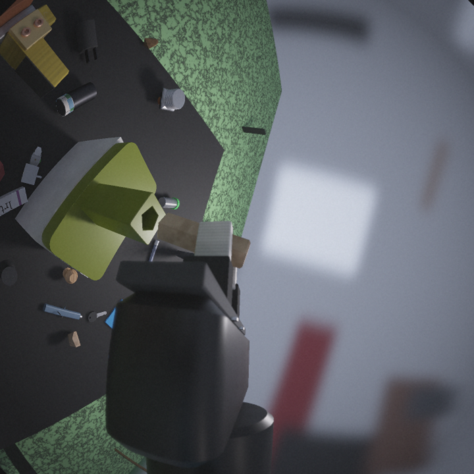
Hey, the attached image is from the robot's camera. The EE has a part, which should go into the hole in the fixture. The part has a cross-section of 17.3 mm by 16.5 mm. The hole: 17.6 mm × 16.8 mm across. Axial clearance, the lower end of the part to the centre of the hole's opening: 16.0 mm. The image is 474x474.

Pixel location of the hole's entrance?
[149, 219]
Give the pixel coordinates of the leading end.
[162, 225]
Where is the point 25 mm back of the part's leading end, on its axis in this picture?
[198, 238]
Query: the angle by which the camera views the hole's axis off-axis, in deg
50 degrees
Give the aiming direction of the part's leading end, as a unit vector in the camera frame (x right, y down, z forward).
[-0.94, -0.32, 0.06]
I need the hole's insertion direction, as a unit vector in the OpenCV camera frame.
[-0.94, -0.26, 0.24]
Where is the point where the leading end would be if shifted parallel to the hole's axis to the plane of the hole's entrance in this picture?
[144, 220]
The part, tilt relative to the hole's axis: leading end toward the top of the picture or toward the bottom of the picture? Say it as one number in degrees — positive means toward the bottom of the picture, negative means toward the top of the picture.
-3
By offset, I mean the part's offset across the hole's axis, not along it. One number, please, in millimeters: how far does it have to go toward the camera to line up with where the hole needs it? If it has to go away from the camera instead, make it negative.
-4.6 mm
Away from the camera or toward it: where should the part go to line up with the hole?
Away from it
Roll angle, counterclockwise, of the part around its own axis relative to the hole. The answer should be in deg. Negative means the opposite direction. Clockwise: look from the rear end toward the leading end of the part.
0
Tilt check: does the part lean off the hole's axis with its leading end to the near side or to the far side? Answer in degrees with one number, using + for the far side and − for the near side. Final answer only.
-11
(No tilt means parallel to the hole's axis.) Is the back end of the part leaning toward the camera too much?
No
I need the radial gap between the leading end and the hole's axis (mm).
4.9 mm
